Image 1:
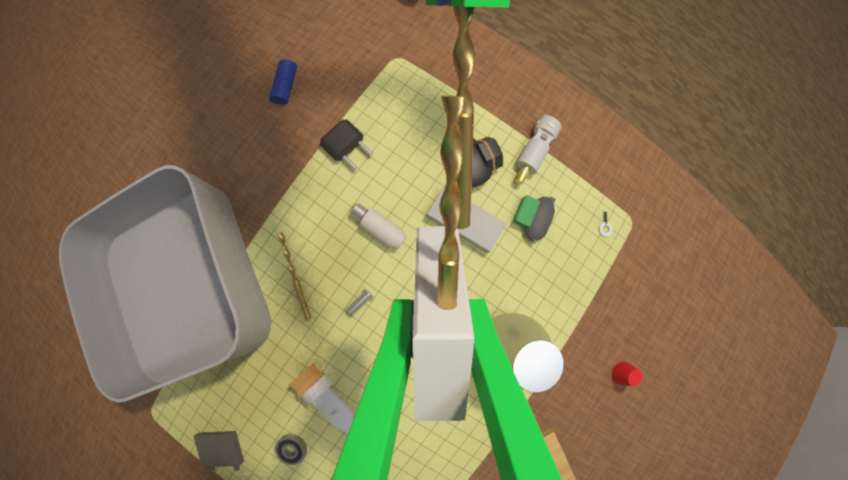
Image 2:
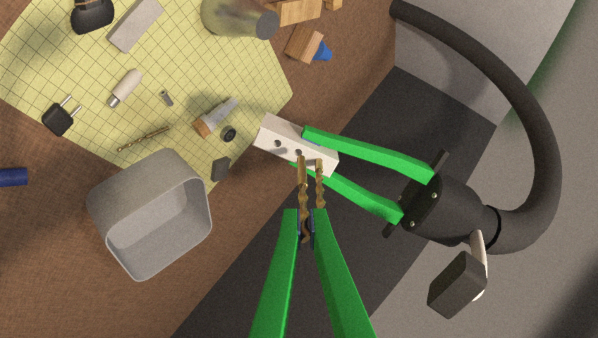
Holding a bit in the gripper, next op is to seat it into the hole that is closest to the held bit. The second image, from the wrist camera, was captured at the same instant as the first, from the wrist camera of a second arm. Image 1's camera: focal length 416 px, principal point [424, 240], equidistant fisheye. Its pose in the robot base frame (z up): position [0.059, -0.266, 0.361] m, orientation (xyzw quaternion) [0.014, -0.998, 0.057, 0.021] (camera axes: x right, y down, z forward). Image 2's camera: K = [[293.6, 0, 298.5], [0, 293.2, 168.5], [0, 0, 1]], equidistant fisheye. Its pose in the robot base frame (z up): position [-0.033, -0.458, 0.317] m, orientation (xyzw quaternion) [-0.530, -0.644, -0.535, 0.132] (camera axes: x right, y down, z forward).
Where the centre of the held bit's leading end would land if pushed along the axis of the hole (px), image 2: [301, 148]
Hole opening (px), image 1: [444, 272]
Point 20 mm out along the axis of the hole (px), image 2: [297, 164]
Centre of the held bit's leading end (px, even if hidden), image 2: [301, 158]
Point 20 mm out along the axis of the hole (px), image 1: [446, 218]
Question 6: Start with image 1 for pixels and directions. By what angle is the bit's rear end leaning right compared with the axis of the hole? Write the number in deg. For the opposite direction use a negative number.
-0.8
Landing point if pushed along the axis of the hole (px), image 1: [458, 273]
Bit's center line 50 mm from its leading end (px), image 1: [463, 63]
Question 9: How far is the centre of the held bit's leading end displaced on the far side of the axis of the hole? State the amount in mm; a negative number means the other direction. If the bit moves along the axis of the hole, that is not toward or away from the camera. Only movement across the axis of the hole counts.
-0.6
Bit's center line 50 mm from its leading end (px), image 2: [303, 201]
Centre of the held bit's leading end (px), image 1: [460, 225]
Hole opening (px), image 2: [298, 152]
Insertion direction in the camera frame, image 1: [0.00, 0.88, 0.48]
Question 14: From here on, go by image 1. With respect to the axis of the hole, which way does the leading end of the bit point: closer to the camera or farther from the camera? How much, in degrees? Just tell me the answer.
Farther, 4.1 degrees
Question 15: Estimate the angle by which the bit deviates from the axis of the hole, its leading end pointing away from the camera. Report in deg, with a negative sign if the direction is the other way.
+4.1
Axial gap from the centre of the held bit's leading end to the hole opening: 17.8 mm
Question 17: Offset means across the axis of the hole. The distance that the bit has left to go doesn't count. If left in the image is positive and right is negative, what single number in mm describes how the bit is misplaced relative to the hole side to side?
-4.6 mm
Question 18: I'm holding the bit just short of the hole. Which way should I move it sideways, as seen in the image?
Left.
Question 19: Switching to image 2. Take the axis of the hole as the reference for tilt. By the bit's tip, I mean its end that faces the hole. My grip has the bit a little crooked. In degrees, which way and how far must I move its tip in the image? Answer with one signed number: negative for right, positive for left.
-3.3°
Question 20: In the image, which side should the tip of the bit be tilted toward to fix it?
Right
